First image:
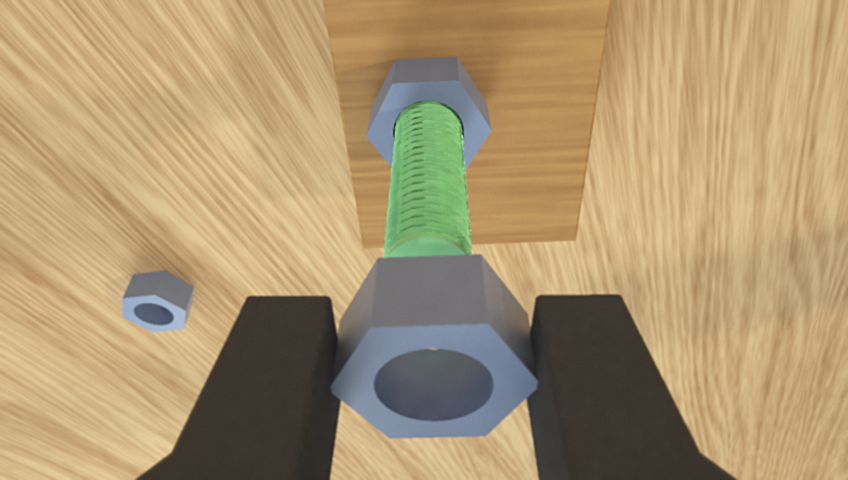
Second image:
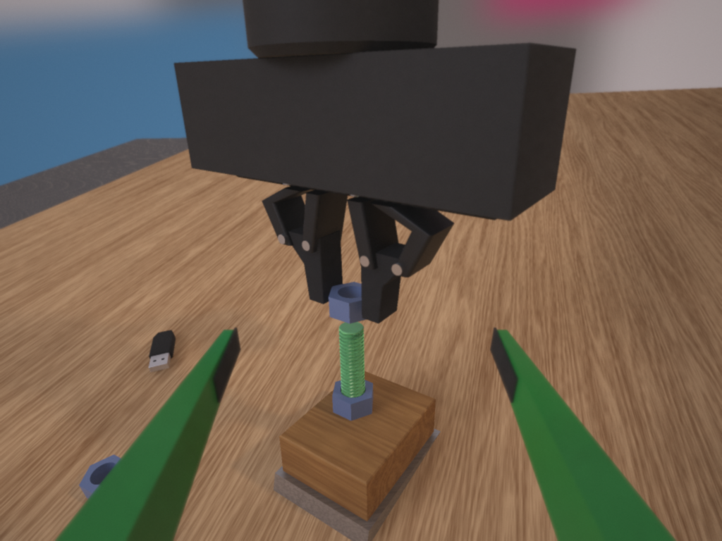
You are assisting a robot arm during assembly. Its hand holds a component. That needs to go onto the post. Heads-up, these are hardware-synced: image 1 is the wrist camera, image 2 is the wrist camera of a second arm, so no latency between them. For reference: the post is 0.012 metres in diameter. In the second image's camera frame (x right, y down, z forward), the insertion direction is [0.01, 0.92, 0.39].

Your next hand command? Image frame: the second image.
Move the component 0.6 mm left. Then push it straight on.

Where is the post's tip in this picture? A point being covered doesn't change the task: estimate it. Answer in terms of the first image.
(427, 270)

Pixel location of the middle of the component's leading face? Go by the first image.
(433, 315)

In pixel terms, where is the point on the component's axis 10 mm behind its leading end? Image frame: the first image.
(433, 385)

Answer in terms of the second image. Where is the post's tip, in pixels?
(351, 326)

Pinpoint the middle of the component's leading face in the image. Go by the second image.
(352, 312)

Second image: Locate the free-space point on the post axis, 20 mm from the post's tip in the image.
(350, 287)

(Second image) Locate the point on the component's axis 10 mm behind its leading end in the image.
(351, 292)

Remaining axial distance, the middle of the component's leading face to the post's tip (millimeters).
7.9 mm

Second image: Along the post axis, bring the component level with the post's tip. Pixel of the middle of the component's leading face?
(352, 327)

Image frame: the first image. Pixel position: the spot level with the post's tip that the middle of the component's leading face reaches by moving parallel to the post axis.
(433, 269)
